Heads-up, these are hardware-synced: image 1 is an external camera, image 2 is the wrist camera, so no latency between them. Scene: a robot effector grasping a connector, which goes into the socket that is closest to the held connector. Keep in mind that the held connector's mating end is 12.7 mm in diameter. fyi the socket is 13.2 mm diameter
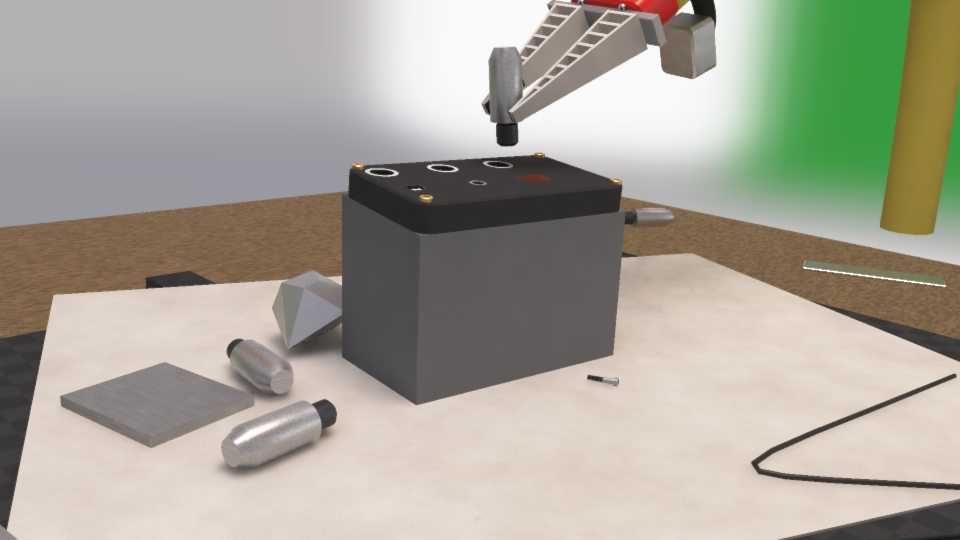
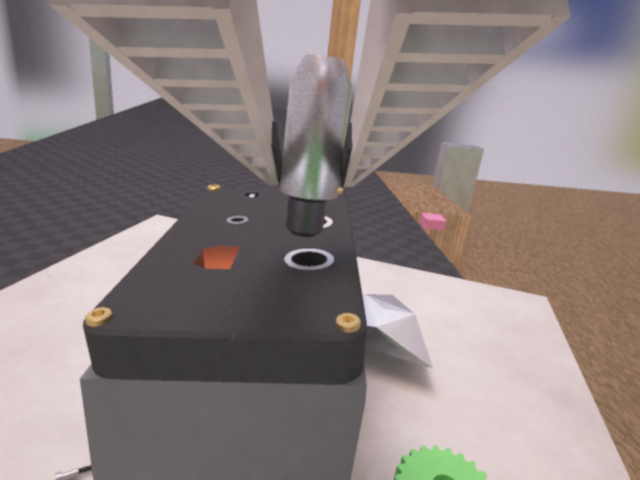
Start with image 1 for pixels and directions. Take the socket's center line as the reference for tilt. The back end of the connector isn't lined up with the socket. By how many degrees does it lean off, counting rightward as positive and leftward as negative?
-7.6°

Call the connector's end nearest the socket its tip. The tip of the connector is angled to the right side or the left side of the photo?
It is angled to the right side.

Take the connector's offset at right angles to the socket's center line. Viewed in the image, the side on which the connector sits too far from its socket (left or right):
Right

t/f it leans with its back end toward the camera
false

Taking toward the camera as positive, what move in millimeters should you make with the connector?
1.2 mm
